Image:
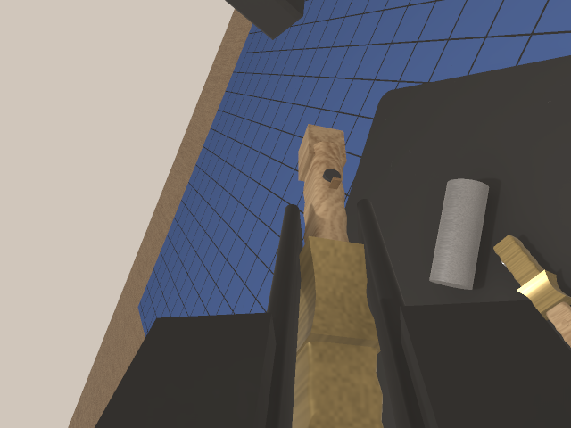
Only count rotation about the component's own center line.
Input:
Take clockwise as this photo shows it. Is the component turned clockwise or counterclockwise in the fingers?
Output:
clockwise

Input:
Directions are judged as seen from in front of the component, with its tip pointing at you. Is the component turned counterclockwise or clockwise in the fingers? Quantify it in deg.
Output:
20.3 degrees counterclockwise

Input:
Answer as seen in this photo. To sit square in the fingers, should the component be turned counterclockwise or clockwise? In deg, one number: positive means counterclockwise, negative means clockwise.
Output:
20.3

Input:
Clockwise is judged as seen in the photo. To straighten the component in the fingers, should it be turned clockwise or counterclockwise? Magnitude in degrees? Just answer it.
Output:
20.3 degrees counterclockwise
